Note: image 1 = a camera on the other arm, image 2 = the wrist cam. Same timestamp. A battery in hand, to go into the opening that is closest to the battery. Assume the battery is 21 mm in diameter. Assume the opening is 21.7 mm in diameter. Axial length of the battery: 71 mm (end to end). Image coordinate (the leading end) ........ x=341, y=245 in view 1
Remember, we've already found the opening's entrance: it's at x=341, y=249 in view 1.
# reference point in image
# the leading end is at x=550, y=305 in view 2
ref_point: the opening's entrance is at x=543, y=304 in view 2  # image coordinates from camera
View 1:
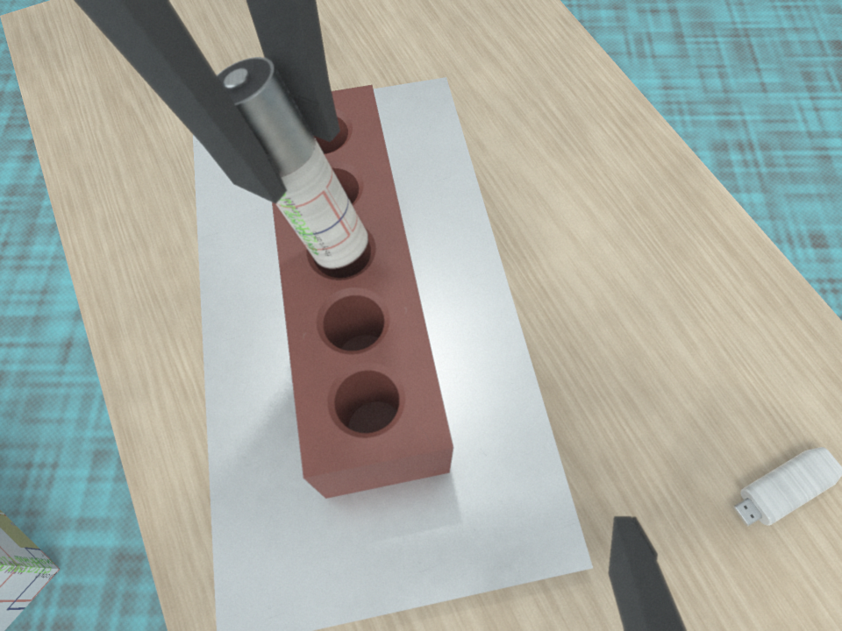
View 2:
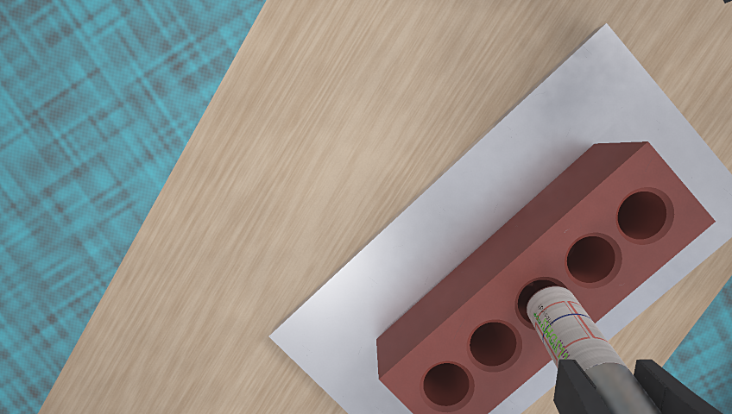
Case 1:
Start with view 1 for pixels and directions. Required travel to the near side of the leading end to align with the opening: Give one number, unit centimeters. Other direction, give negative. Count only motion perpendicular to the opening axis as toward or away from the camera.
-0.16

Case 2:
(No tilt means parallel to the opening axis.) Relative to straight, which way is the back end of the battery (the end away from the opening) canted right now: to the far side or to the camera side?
Far side

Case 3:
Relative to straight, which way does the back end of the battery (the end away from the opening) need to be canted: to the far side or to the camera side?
Camera side
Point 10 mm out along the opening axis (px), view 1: x=337, y=235
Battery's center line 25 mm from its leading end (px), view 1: x=311, y=197
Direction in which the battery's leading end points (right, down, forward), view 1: [0.29, 0.53, 0.80]
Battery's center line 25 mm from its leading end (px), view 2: x=576, y=345
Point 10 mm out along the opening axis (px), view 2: x=552, y=312
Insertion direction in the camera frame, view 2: [0.00, -0.14, 0.99]
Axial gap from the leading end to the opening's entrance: 0.51 cm
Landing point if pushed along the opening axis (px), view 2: x=545, y=301
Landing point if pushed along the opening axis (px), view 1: x=343, y=253
